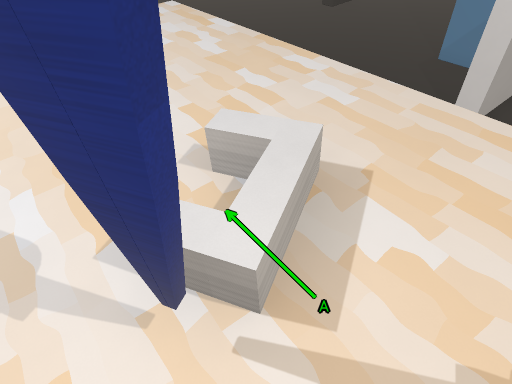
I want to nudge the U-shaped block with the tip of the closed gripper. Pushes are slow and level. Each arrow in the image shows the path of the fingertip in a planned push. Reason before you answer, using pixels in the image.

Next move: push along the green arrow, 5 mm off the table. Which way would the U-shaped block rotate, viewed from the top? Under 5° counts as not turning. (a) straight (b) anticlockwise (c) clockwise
Center of mass: [248, 195]
Path: [314, 296] to [227, 211]
Looking along the push, its line passes 10 mm left of the center of mass.
Pushing on the left turns it clockwise.
Answer: c
